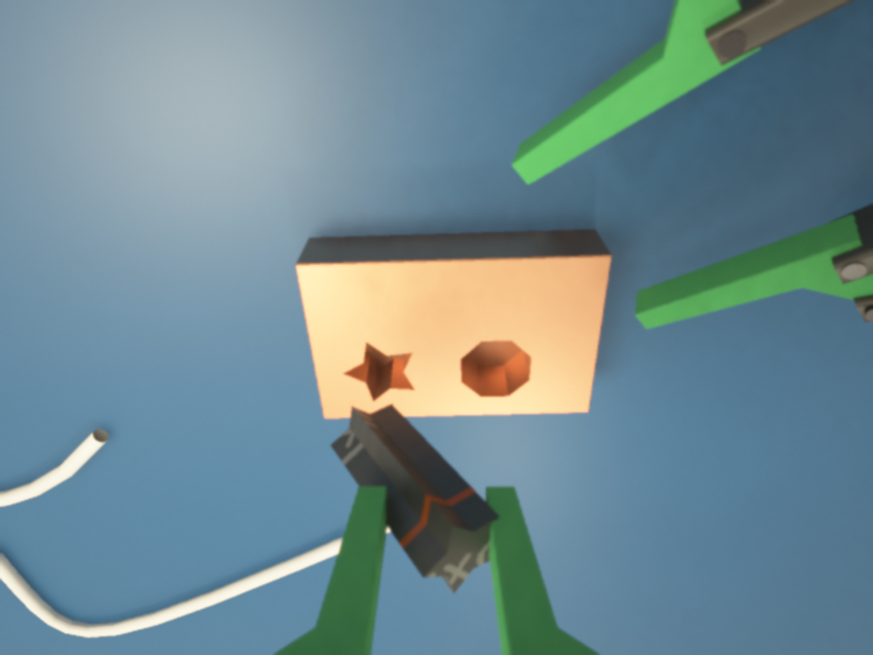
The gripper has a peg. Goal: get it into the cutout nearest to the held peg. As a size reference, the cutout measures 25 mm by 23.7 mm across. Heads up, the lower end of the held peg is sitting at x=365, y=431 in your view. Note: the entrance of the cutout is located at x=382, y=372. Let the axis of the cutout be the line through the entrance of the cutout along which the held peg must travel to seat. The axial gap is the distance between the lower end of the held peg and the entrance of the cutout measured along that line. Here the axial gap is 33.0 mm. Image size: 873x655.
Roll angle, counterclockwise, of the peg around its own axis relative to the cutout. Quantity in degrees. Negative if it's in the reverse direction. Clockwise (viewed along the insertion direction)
-2
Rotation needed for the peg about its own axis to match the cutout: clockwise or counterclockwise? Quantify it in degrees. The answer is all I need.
Counterclockwise, 2°
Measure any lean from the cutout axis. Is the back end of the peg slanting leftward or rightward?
It slants rightward.
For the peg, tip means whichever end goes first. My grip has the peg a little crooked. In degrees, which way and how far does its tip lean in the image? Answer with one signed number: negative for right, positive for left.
30°
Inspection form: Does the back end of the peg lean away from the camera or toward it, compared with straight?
The back end leans 12° toward the camera.
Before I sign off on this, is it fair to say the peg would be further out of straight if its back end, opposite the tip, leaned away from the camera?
No
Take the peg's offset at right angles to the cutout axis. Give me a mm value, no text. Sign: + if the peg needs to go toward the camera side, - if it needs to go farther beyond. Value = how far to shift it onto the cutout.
-4.1
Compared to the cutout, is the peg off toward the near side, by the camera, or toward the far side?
Toward the near side, 4.1 mm.
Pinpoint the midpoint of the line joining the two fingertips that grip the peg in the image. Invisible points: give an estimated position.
x=436, y=504
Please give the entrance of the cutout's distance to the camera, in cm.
18.5 cm
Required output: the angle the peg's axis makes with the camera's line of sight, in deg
42°
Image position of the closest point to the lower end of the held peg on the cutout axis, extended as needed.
x=372, y=443
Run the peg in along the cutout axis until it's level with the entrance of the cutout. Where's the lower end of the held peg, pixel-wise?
x=376, y=361
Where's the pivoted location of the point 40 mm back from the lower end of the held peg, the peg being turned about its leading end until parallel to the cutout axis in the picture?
x=345, y=560
